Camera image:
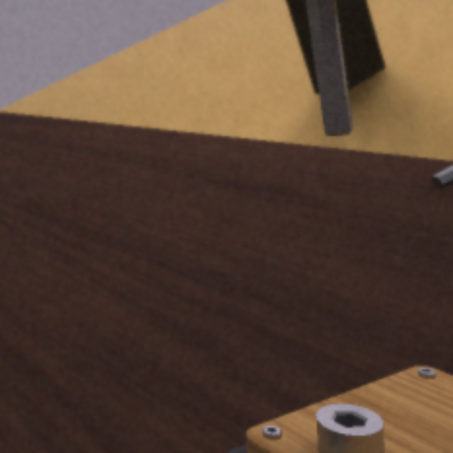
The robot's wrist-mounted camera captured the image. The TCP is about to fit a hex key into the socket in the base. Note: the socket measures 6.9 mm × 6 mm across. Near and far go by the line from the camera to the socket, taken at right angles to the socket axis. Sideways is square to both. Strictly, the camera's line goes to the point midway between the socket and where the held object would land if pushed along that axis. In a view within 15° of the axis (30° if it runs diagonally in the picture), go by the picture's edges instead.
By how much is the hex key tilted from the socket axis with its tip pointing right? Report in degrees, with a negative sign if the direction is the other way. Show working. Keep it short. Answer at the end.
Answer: Tip at (339, 133)
20 mm back along its center line: (326, 44)
If it were straight, that would be at (334, 42)
The difference has a component of 7.5 px left
At about 4.99 px/mm, that's 7.5 / 4.99 = 1.5 mm
Its rear end leans asin(1.5 / 20) = 4° that way, so its tip points right
Final answer: 4
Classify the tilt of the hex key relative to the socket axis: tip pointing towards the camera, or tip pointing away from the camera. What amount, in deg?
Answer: away, 6°
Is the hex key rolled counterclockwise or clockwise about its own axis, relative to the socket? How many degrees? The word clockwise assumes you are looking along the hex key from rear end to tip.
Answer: Hard to tell from this view: probably between 3° clockwise and 27° counterclockwise. A closer look or another angle would help.
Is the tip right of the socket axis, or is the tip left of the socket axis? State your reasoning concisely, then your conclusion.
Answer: Tip at (339, 133), socket at (349, 418)
Gap along the axis ≈ 65.1 mm
Pushed straight in, it lands at (354, 420)
Its miss has a component of 5.7 px right
Scale that way ≈ 4.87 px/mm
Offset = 5.7 / 4.87 = 1.2 mm
Final answer: right
